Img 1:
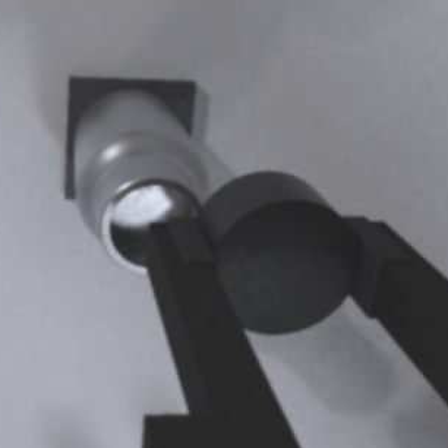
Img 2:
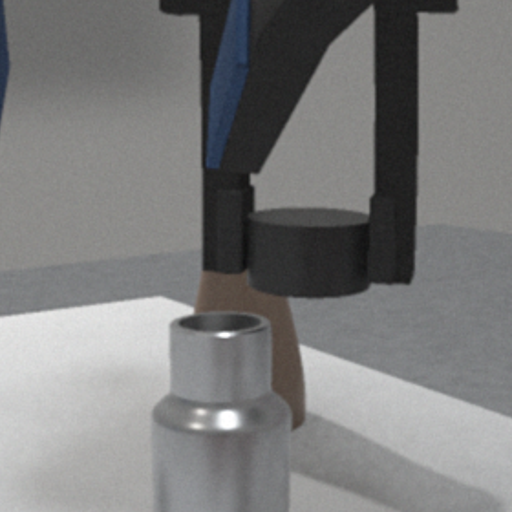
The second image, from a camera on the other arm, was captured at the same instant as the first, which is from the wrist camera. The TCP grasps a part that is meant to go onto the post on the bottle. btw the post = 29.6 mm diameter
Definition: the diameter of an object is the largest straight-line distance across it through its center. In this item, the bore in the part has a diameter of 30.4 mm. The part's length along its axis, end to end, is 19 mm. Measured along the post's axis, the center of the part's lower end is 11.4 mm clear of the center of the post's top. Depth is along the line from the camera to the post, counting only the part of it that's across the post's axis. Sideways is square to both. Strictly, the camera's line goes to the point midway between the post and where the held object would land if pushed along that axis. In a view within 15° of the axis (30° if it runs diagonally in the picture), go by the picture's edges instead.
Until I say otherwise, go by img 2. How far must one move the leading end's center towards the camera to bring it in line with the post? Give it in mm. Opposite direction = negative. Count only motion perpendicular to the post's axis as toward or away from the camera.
-3
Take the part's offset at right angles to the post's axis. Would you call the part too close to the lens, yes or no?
Yes
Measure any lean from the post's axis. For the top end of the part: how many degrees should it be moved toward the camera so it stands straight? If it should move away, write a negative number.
-2.3°
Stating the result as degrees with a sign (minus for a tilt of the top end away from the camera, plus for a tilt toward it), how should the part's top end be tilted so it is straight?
-2.3°
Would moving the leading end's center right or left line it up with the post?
left
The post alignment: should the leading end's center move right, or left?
left
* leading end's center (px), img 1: x=260, y=235
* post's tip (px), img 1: x=153, y=228
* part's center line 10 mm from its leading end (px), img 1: x=271, y=252
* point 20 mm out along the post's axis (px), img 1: x=163, y=259
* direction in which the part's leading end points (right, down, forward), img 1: [-0.03, -0.39, 0.92]
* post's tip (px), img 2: x=219, y=322
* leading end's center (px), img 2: x=309, y=284
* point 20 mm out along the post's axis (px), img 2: x=218, y=253
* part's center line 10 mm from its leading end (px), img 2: x=309, y=248
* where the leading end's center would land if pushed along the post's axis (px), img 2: x=309, y=324
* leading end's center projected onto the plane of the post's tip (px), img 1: x=249, y=218
